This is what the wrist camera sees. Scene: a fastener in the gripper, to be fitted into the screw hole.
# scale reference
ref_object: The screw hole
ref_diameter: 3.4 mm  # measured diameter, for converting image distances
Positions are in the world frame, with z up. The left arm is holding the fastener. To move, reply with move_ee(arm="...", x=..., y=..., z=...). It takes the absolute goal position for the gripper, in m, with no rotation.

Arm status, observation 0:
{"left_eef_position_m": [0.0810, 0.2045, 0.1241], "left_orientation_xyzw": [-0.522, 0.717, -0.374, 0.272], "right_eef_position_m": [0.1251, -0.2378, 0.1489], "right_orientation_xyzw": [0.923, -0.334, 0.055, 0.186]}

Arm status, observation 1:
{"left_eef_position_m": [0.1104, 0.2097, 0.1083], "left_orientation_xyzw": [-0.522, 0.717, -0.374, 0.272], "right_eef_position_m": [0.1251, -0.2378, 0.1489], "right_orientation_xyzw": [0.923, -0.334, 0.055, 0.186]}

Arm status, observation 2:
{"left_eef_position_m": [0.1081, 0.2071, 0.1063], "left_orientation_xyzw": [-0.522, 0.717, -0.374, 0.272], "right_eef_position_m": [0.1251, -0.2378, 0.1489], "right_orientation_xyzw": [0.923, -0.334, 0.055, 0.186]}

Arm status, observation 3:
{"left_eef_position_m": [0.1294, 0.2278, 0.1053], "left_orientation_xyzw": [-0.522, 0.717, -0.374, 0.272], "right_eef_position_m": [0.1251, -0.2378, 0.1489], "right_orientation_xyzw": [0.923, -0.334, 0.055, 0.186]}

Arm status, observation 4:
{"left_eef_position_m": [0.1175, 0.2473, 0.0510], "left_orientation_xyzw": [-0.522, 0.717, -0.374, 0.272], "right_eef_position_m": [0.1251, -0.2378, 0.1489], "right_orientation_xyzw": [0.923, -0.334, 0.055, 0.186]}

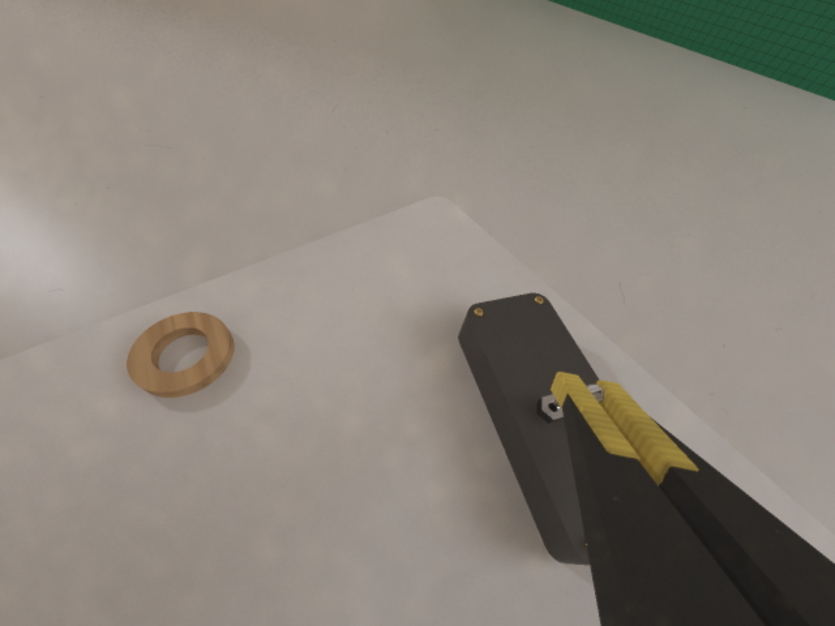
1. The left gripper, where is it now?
[0.1175, 0.2473, 0.0510]

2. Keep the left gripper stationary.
move_ee(arm="left", x=0.1175, y=0.2473, z=0.0510)

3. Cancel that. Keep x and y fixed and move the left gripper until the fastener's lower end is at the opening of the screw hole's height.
move_ee(arm="left", x=0.1175, y=0.2473, z=0.0462)

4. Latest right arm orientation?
[0.923, -0.334, 0.055, 0.186]
